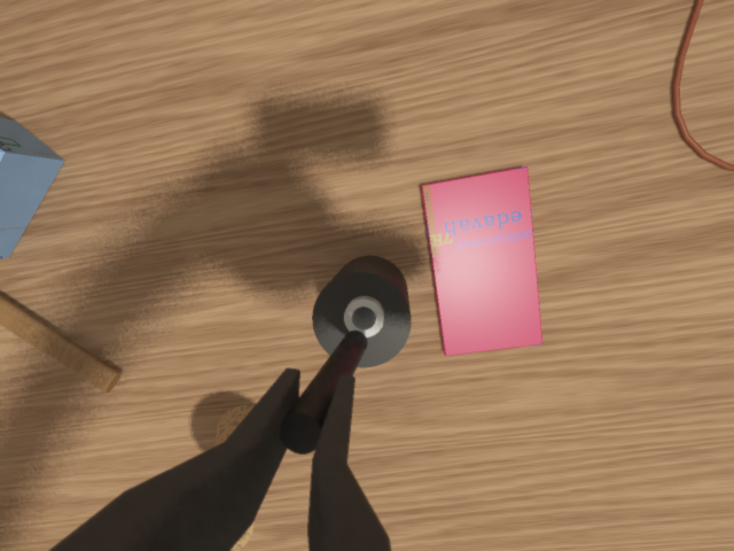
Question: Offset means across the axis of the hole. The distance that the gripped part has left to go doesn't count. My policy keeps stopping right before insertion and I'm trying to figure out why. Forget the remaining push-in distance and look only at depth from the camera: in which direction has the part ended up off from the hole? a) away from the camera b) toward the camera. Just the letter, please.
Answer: a
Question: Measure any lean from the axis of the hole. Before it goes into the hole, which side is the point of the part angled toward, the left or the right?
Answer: It's angled toward the right.
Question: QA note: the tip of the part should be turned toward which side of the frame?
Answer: Left
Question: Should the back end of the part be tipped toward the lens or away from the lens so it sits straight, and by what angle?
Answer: Away from the lens, 3°
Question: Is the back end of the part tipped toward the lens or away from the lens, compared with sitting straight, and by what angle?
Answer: Toward the lens, 3°
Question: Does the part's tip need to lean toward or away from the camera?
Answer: It needs to lean toward the camera.
